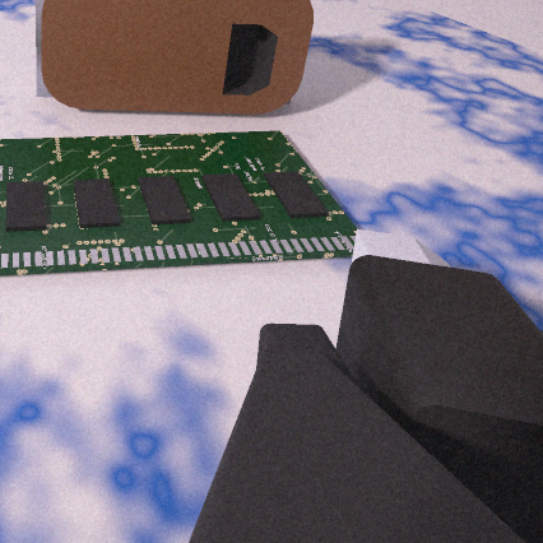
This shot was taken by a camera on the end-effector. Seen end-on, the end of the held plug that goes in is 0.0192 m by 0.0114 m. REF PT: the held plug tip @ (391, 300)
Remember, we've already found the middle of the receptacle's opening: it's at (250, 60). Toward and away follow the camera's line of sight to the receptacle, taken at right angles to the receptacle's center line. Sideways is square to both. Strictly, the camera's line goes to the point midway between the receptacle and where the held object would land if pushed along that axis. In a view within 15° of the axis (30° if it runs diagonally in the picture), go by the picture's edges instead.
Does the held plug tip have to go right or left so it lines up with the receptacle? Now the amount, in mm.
0 mm
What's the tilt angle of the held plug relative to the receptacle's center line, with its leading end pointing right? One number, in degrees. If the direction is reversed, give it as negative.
3
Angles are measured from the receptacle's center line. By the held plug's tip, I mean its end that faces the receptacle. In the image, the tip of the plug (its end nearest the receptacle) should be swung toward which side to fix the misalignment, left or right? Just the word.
left
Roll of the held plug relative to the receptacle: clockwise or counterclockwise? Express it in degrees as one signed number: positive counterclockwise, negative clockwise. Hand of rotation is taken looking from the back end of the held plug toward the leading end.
0
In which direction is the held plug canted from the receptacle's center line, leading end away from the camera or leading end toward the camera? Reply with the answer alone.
Away
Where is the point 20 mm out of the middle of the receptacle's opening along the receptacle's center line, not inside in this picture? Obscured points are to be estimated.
(271, 96)
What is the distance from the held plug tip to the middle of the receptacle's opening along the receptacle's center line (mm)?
80 mm
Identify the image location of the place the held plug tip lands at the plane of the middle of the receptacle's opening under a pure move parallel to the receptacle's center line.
(249, 61)
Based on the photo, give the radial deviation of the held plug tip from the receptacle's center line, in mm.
0 mm
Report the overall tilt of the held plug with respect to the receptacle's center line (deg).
18°
